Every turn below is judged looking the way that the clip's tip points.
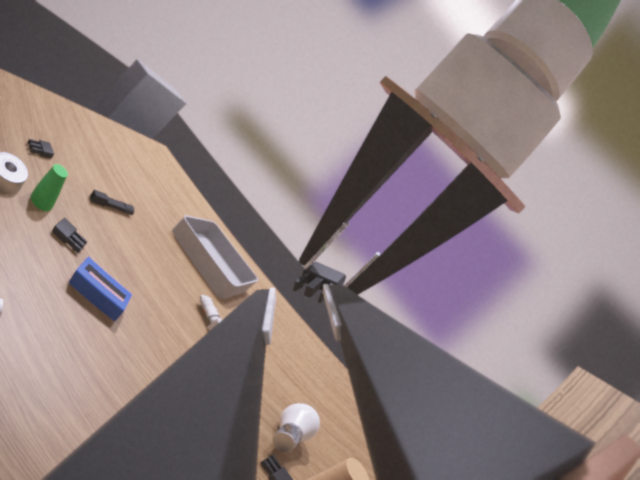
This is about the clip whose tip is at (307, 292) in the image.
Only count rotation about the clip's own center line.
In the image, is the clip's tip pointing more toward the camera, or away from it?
toward

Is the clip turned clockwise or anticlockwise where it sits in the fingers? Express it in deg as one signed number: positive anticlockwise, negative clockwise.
-24
